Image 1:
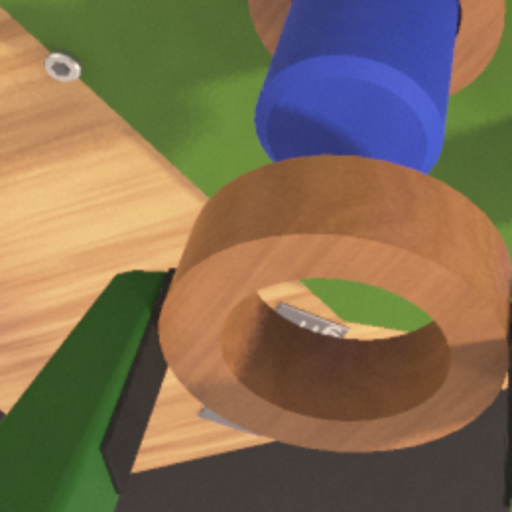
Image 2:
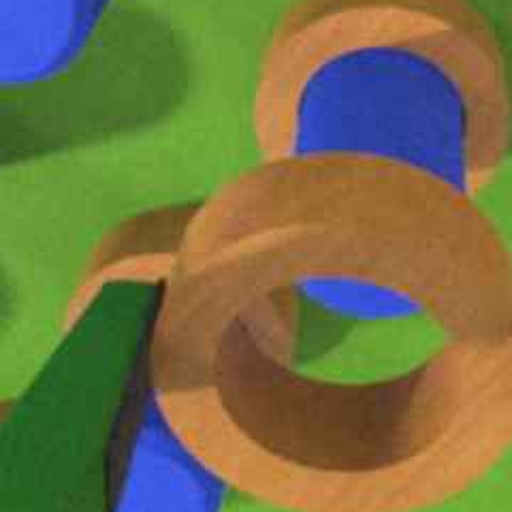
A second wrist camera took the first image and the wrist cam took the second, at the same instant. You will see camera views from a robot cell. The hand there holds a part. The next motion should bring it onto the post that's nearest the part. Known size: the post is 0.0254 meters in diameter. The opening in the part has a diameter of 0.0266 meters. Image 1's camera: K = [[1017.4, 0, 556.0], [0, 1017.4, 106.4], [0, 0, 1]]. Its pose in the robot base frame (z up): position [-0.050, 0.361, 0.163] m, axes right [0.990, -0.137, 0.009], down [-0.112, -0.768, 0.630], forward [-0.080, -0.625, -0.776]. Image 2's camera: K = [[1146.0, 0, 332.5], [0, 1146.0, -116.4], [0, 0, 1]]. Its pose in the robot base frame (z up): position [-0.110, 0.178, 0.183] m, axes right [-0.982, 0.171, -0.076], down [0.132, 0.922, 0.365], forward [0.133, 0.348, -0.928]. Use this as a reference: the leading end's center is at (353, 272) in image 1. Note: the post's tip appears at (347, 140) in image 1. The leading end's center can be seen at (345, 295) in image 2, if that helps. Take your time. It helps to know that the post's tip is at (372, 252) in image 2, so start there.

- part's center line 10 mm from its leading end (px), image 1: (340, 336)
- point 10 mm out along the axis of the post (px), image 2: (368, 305)
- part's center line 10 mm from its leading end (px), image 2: (339, 360)
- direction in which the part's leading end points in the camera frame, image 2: [0.07, -0.37, 0.93]
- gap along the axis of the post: 17 mm
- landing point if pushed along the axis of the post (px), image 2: (353, 205)
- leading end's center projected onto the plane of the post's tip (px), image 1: (370, 180)

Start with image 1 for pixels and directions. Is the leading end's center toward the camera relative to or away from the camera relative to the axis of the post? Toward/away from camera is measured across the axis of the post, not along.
away

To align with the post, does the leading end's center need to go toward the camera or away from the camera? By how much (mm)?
toward, 7 mm

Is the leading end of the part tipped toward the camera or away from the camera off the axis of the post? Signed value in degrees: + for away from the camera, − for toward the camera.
0

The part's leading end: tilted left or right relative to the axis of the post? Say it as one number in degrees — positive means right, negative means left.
0

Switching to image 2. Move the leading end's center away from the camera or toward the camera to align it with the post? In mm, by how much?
away, 7 mm

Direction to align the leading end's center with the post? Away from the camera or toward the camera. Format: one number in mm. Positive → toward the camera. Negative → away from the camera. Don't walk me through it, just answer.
-7
